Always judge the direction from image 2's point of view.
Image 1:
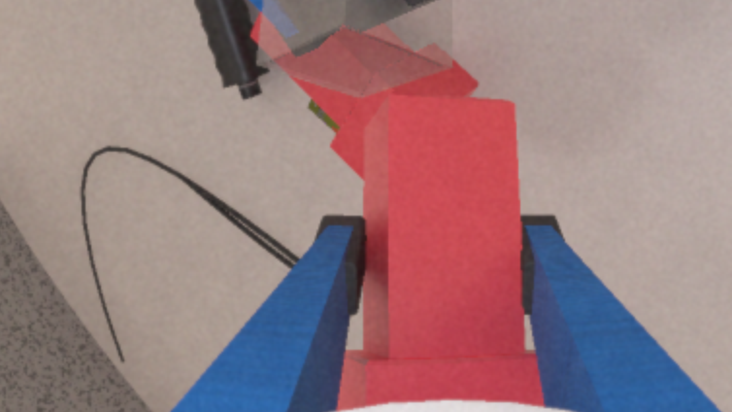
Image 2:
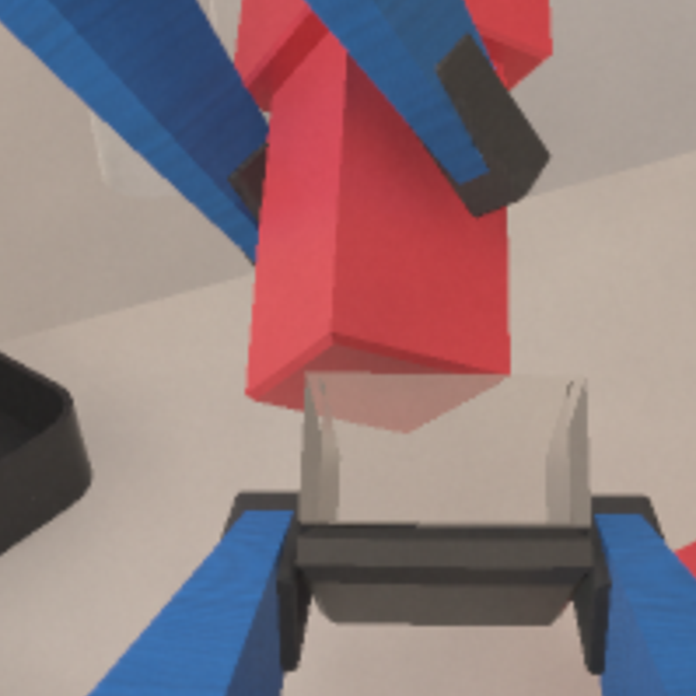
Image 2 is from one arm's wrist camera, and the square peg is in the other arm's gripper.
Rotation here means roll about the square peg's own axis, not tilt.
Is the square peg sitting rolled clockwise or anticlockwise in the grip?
Anticlockwise
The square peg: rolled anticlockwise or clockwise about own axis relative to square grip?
Anticlockwise
